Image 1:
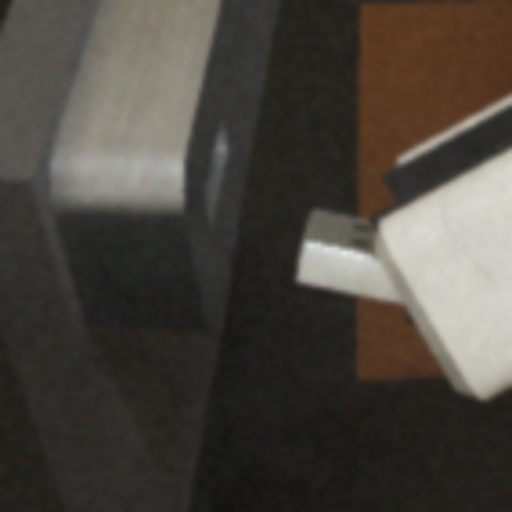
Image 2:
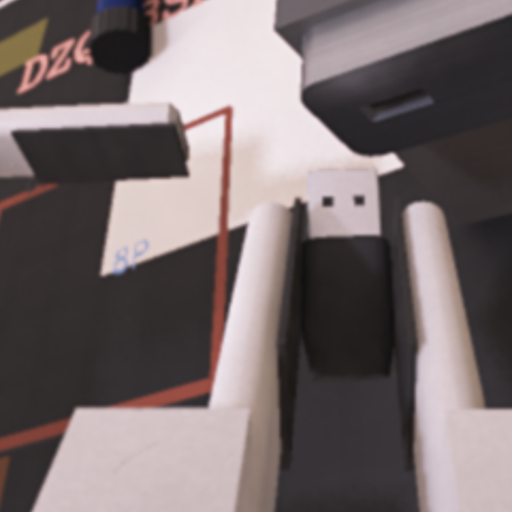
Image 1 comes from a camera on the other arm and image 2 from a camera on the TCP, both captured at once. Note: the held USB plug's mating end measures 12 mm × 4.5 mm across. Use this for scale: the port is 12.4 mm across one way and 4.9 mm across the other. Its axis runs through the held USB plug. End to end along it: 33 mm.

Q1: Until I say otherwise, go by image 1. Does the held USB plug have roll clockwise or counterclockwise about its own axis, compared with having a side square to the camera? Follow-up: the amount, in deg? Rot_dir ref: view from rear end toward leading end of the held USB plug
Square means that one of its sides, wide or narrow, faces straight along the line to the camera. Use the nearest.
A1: 18° counterclockwise

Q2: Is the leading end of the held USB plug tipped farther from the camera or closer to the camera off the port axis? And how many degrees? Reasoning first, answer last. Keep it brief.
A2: If it were straight, the held USB plug would be seen about 82° from end-on
It's seen about 89° from end-on
Its rear end leans 89 - 82 = 7° farther from the camera, so its leading end points closer to the camera
So: 7° closer

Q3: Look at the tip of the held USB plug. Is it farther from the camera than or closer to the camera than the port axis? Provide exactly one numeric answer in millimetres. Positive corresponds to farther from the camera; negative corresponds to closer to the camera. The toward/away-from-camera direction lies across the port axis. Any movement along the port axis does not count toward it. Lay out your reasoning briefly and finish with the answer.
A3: Image 1: leading end at x=303, y=243, port at x=216, y=172
Image 2: leading end at x=342, y=173, port at x=396, y=105
Let g be the gap along the axis, d the offset away from image 1's camera, and s the offset downward in image 1
s ≈ 7.4 mm
In image 1 it looks 9.2 mm out along the axis: 0.98 g + 0.19 d = 9.2
In image 2 it looks -9.9 mm across the axis (right is positive): 0.94 d - 0.35 s = -9.9
Solving: g = 10.9 mm, d = -7.8 mm
So: -7.8

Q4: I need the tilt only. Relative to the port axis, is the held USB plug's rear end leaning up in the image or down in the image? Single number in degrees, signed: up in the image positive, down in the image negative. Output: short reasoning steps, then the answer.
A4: Leading end at x=303, y=243
10 mm back along its center line: x=396, y=264
If it were straight, that would be at x=398, y=246
The difference has a component of 17.8 px down in the image
At about 9.57 px/mm, that's 17.8 / 9.57 = 1.9 mm
Its rear end leans asin(1.9 / 10) = 11° that way, so its leading end points up in the image
So: -11

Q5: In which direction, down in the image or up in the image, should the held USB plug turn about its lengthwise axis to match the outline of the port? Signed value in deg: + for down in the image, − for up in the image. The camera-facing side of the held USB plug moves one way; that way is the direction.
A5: 30

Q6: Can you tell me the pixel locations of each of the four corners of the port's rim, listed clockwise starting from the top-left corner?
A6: x=222, y=117, x=227, y=149, x=210, y=228, x=205, y=196

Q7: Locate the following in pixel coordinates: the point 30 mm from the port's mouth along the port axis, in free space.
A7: x=487, y=179

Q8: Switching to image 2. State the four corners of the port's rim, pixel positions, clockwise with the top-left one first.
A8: x=359, y=108, x=422, y=87, x=434, y=102, x=372, y=122

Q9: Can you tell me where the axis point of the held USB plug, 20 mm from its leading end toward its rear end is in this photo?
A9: x=347, y=291

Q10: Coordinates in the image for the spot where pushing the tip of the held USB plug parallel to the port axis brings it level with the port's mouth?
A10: x=342, y=120

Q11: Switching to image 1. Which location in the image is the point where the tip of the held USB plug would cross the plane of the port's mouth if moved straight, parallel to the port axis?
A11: x=200, y=240

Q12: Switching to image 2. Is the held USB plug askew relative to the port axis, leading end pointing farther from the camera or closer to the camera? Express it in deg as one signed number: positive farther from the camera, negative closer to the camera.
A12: -12

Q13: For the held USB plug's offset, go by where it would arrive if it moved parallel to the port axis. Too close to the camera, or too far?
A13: Too far.

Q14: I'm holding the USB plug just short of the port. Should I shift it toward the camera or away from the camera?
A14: I should shift it toward the camera.
